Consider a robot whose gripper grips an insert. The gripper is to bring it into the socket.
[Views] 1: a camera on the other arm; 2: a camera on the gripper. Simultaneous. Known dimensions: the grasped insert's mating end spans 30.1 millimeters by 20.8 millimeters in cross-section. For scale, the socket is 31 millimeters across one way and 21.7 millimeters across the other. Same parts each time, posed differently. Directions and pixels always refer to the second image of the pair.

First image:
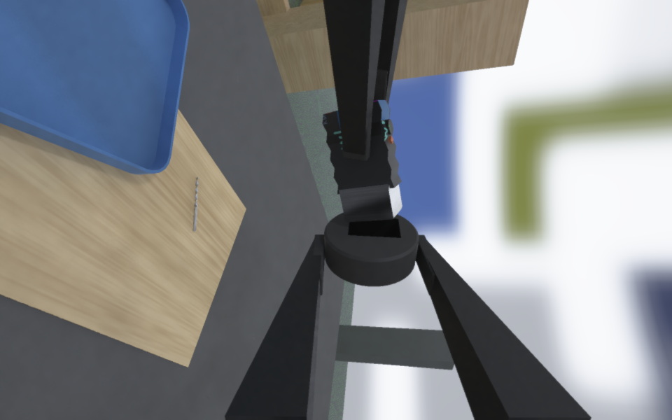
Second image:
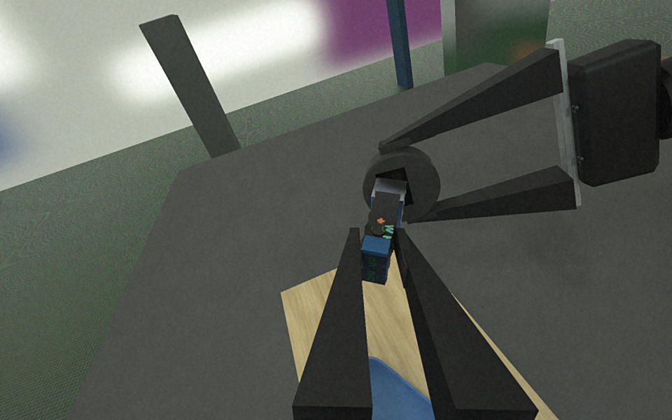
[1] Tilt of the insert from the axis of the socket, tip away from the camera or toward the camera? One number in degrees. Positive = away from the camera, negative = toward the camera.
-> -16

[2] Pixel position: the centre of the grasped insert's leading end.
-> (390, 194)

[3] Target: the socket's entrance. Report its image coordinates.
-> (394, 189)

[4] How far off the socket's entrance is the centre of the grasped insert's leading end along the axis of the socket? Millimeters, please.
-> 6.0 mm

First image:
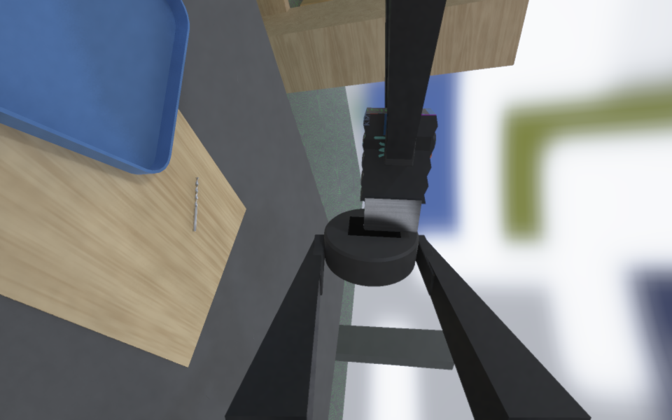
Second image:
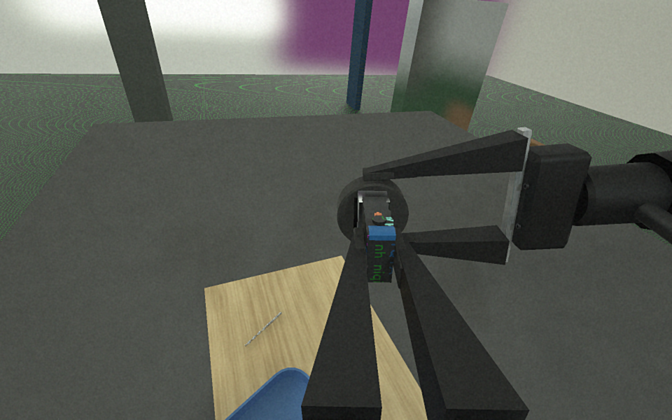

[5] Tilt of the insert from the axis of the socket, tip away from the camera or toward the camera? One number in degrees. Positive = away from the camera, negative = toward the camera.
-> 0

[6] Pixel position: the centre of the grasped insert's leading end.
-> (371, 208)

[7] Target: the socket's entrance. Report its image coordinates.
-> (367, 215)

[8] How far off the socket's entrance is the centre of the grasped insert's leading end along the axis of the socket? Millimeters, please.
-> 4.7 mm

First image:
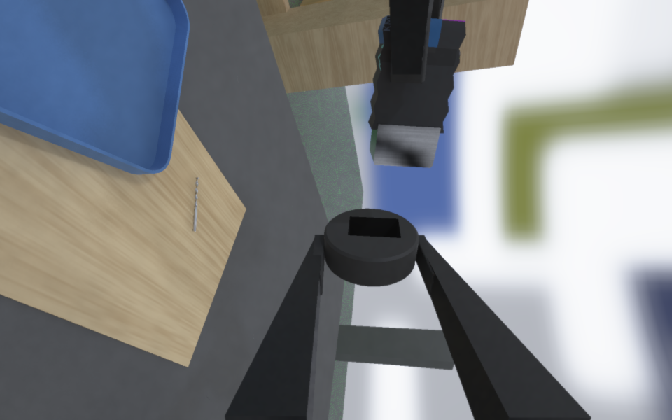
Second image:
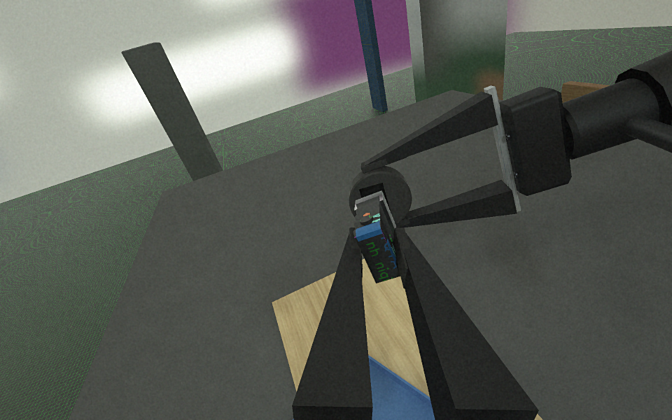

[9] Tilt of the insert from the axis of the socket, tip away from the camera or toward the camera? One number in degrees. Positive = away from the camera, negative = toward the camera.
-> 3

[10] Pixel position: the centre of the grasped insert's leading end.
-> (375, 212)

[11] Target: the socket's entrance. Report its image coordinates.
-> (375, 201)

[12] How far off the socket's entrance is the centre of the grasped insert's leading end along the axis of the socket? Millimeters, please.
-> 43.5 mm

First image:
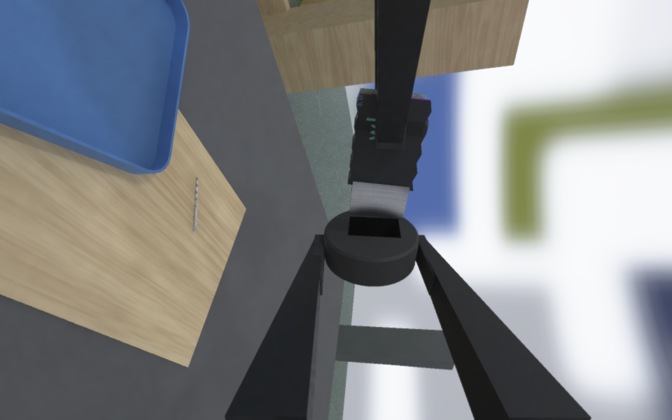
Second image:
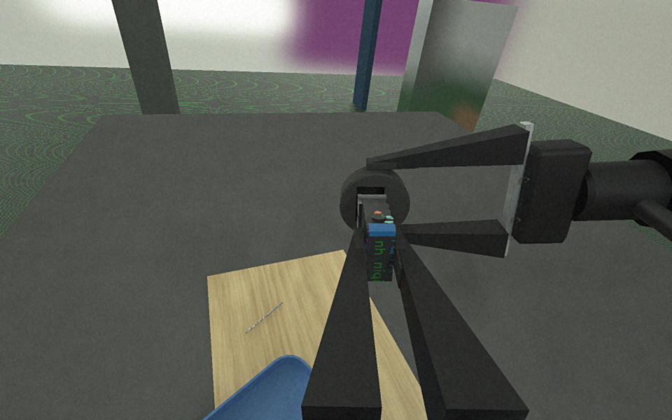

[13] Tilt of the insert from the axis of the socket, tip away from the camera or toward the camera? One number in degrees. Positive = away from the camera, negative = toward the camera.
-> 5

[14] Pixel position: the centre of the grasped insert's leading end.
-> (370, 212)

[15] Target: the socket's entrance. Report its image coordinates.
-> (369, 204)

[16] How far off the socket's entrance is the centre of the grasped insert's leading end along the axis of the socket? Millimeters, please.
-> 12.9 mm

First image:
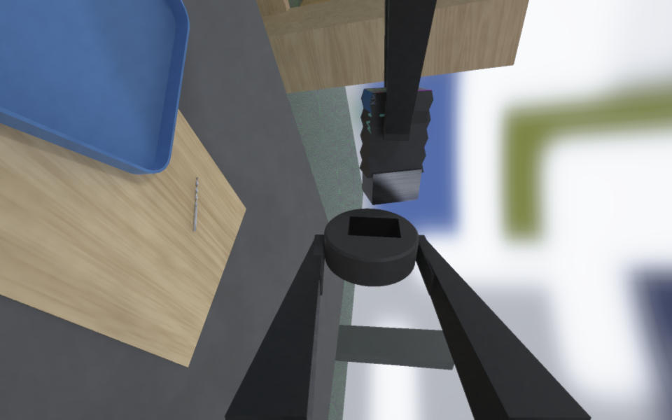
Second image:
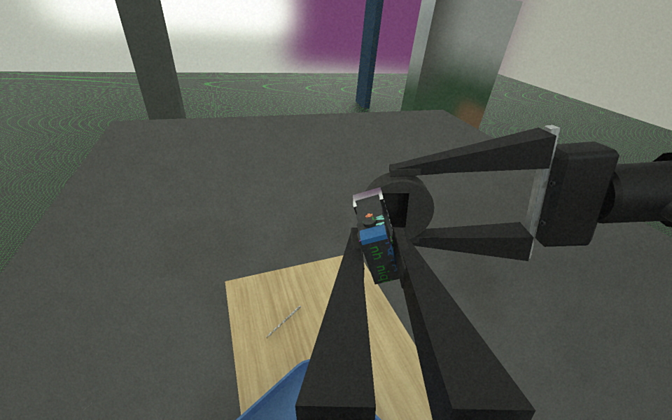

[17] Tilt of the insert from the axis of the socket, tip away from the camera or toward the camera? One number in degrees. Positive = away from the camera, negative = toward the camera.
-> -1

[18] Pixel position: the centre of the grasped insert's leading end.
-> (371, 207)

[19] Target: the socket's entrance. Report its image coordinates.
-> (393, 210)

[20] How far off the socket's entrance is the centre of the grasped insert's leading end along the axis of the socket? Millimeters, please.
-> 12.2 mm

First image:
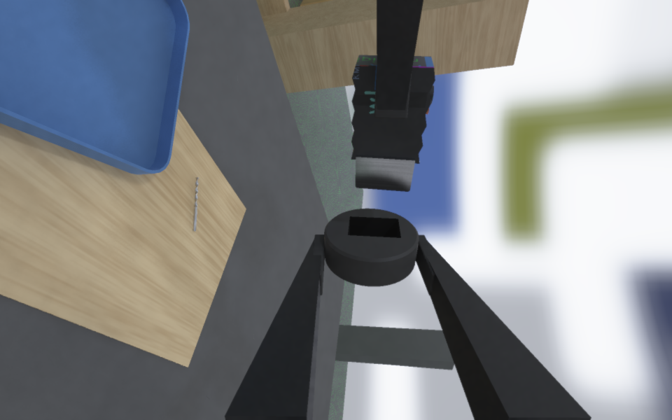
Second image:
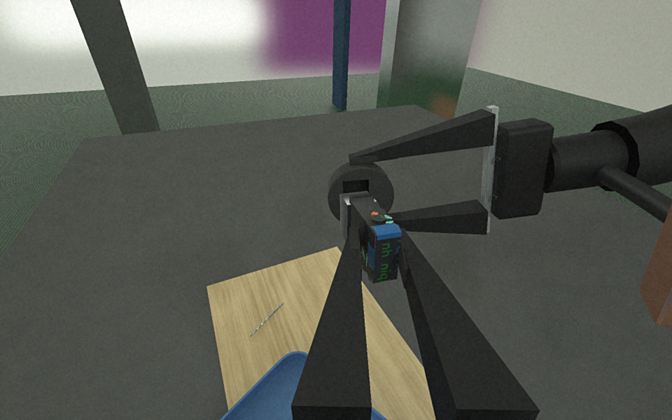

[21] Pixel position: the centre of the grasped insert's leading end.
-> (352, 210)

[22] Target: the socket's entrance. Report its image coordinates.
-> (356, 197)

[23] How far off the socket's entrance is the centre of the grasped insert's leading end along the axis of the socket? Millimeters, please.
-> 29.0 mm
